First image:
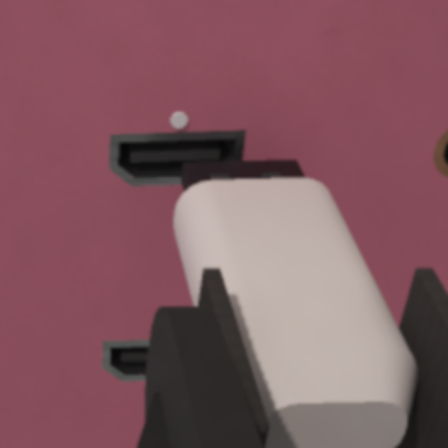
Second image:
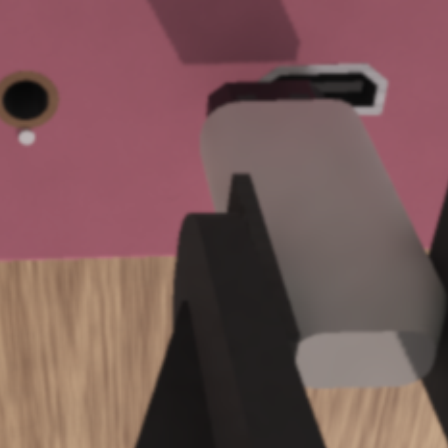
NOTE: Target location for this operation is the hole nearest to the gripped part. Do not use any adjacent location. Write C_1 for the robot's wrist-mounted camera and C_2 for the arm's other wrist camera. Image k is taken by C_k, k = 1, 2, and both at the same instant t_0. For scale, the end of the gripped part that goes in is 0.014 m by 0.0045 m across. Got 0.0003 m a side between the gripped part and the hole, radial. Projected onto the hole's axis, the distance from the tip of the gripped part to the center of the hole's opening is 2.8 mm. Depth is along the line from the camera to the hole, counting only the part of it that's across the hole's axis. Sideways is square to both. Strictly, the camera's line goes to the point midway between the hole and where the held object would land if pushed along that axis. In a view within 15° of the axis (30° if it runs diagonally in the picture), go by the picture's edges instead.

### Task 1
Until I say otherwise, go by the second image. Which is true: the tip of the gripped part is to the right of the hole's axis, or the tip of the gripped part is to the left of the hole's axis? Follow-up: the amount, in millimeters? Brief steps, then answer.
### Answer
Tip at (264, 96), hole at (318, 90)
Gap along the axis ≈ 2.8 mm
Pushed straight in, it lands at (260, 84)
Its miss has a component of 51.5 px left
Scale that way ≈ 8.35 px/mm
Offset = 51.5 / 8.35 = 6.2 mm
=> left, 6.2 mm
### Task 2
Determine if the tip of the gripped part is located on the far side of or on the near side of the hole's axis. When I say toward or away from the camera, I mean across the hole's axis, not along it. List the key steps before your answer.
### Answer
The second image: tip at (264, 96), hole at (318, 90)
The first image: tip at (237, 175), hole at (175, 158)
Let g be the gap along the axis, d the offset away from the second image's camera, and s the offset to the right in the second image
s ≈ -6.2 mm
In the second image it looks -2.0 mm out along the axis: 0.55 g + 0.83 d + 0.03 s = -2.0
In the first image it looks 4.4 mm out along the axis: 0.47 g - 0.88 d + 0.08 s = 4.4
Solving: g = 2.8 mm, d = -4.1 mm
=> near side
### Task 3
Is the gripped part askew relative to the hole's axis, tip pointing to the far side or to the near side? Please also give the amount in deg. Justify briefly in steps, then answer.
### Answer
Tip at (264, 96)
30 mm back along its center line: (318, 243)
If it were straight, that would be at (318, 247)
The difference has a component of 4.0 px to the near side
At about 7.5 px/mm, that's 4.0 / 7.5 = 0.5 mm
Its tail end leans asin(0.5 / 30) = 1° that way, so its tip points to the far side
=> far side, 1°
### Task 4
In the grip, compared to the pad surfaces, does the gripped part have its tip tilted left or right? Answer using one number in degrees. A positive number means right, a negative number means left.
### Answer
0
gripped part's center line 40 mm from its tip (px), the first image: (314, 378)
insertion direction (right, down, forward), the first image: [0.00, -0.59, 0.81]
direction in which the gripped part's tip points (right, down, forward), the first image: [0.00, -0.60, 0.80]
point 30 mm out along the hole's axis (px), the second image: (381, 237)
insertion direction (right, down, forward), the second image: [0.00, -0.62, 0.79]
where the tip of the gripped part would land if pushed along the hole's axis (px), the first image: (233, 165)
